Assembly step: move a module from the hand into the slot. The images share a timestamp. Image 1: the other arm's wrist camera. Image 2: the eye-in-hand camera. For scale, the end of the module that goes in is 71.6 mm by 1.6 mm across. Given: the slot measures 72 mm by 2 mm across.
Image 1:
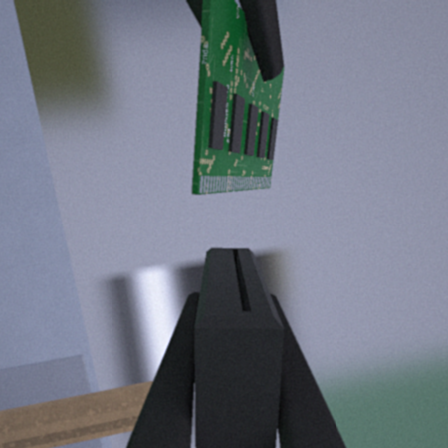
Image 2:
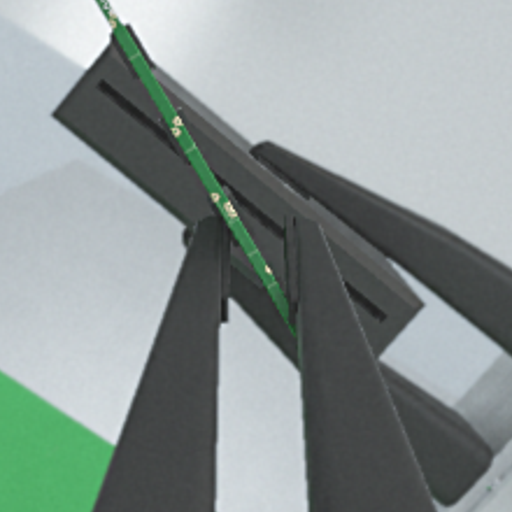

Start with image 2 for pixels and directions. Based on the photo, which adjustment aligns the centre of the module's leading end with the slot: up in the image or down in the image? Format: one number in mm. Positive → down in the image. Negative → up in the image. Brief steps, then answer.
Leading end at (222, 202), slot at (244, 203)
Gap along the axis ≈ 23.6 mm
Pushed straight in, it lands at (221, 183)
Its miss has a component of 20.2 px up in the image
Scale that way ≈ 5.15 px/mm
Offset = 20.2 / 5.15 = 3.9 mm
So: 3.9
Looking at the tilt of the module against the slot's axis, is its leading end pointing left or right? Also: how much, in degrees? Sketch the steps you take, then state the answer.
Leading end at (222, 202)
30 mm back along its center line: (236, 225)
If it were straight, that would be at (224, 236)
The difference has a component of 11.2 px right
At about 7.37 px/mm, that's 11.2 / 7.37 = 1.5 mm
Its back end leans asin(1.5 / 30) = 3° that way, so its leading end points left
So: 3 deg left
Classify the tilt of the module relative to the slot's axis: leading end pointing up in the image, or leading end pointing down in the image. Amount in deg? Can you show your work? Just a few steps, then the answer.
Leading end at (222, 202)
30 mm back along its center line: (236, 225)
If it were straight, that would be at (224, 236)
The difference has a component of 10.8 px up in the image
At about 7.24 px/mm, that's 10.8 / 7.24 = 1.5 mm
Its back end leans asin(1.5 / 30) = 3° that way, so its leading end points down in the image
So: 3 deg down
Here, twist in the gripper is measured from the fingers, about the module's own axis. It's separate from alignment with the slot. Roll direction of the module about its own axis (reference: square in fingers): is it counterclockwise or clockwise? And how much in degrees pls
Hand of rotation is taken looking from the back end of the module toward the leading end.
32 deg counterclockwise
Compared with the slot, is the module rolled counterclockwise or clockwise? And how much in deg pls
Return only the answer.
20 deg clockwise
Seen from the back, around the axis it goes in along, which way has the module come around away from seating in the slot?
Clockwise
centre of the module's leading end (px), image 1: (241, 190)
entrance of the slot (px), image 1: (239, 271)
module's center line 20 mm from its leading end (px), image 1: (248, 117)
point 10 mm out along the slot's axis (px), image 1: (240, 238)
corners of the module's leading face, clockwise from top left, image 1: (193, 193), (265, 187), (269, 187), (200, 194)
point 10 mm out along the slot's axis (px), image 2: (246, 212)
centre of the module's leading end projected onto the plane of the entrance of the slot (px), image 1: (238, 267)
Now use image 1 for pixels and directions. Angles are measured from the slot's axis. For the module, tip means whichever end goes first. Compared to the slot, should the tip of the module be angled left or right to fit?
Right.
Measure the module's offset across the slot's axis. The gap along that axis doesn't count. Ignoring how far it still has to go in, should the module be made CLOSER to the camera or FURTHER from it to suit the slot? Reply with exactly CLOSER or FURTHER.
CLOSER
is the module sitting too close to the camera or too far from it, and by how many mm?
too far from the camera, 5.9 mm
